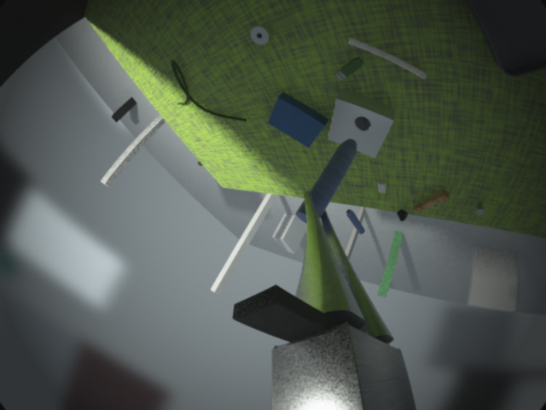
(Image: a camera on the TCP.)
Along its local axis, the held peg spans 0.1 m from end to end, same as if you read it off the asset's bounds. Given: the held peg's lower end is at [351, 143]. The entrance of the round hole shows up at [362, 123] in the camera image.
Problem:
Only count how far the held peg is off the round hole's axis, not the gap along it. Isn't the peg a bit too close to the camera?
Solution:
Yes
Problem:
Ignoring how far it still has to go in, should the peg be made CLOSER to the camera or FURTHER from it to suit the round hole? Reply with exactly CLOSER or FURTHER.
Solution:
FURTHER
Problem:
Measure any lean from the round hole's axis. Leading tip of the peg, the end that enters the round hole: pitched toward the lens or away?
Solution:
Toward the lens
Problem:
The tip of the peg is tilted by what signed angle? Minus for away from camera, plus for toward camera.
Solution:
+5°
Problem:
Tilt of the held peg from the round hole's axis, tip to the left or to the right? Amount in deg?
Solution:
7° right
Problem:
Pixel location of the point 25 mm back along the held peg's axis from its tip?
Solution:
[342, 158]
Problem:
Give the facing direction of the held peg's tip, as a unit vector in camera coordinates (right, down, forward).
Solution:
[0.56, -0.78, 0.28]
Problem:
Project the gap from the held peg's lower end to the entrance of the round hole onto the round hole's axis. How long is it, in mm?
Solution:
Can't tell exactly from this far: probably 69 to 102 mm. A closer look would settle it.
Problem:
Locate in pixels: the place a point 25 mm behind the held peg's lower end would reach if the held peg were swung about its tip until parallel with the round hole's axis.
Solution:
[346, 158]
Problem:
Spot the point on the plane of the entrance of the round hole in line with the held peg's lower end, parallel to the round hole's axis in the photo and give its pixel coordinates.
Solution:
[365, 104]
